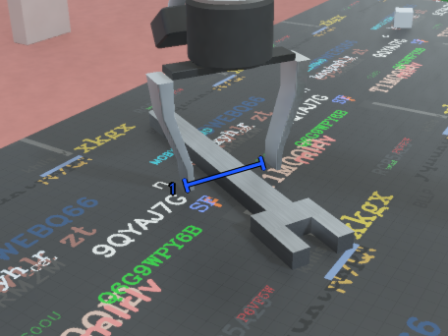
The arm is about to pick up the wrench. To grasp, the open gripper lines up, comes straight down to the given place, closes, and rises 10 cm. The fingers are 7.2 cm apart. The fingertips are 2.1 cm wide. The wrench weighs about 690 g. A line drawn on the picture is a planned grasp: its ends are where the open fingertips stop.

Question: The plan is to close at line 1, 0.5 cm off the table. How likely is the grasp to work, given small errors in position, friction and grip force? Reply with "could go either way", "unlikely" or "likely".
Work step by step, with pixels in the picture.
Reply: Open fingertips: (186, 185) and (262, 163)
Way in: clear.
The fingers overlap it by 0.8 cm from their tips.
Width at the pads: 2.2 cm
Once gripped, the pads press on it head-on.
Weight: about 690 g
Center of mass: (231, 174), 0.8 cm horizontally from the middle of where it's gripped
The pads can hold that.
Answer: likely
